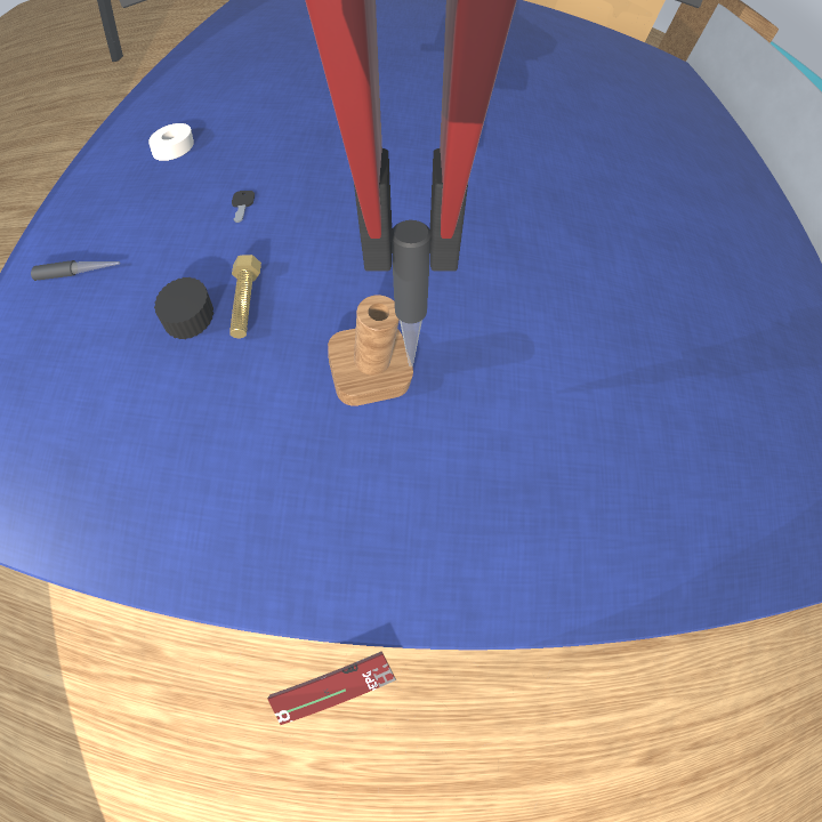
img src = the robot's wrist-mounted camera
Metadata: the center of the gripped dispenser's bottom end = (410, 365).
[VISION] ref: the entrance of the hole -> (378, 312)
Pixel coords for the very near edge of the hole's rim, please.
(376, 320)

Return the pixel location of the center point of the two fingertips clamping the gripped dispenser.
(411, 251)

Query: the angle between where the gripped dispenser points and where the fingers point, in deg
0 degrees

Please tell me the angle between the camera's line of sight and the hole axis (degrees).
35 degrees

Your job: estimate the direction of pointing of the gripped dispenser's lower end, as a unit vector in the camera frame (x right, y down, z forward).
[0.00, 0.39, 0.92]

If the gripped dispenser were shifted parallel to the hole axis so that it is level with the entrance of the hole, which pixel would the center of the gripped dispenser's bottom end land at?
(409, 369)

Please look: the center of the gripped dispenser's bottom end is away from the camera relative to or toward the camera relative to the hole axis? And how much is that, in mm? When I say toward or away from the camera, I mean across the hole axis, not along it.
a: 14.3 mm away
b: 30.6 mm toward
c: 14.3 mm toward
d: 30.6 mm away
b

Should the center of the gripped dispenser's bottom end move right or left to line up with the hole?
Left

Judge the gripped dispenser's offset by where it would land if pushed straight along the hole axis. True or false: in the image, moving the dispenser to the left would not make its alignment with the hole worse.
True

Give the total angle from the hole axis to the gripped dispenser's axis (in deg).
8 degrees
